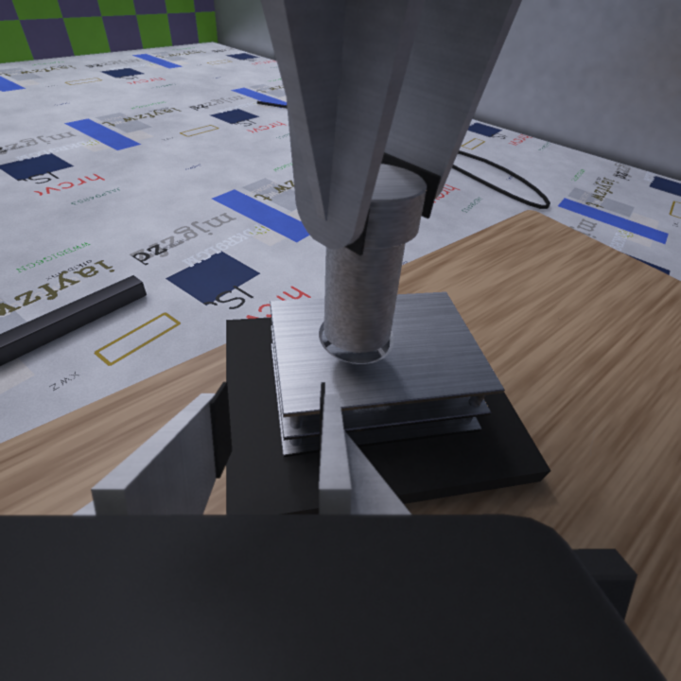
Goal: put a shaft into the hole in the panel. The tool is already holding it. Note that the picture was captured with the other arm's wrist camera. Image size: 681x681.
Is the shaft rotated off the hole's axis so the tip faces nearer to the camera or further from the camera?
nearer

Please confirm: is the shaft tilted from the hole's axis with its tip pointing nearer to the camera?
yes

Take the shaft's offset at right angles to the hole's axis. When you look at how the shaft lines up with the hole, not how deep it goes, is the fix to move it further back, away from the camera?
Yes

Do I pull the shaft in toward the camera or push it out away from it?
Push it out away from the camera, 10.5 mm.

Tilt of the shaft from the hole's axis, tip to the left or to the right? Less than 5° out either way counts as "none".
none

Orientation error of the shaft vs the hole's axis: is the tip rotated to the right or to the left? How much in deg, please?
right, 3°

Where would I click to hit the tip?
(357,330)

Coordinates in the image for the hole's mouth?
(356,335)

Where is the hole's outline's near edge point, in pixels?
(352,360)

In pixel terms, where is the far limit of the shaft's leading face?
(360,310)

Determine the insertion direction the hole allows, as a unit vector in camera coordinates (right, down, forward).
[-0.09, 0.70, 0.70]

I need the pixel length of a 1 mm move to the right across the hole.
2.3

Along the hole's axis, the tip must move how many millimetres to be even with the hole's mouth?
13.0 mm

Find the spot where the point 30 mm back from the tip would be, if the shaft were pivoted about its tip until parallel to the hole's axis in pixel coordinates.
(368,265)

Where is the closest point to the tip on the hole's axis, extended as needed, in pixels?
(360,312)

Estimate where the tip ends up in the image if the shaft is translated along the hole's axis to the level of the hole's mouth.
(353,353)

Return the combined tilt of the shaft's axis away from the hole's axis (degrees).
6°
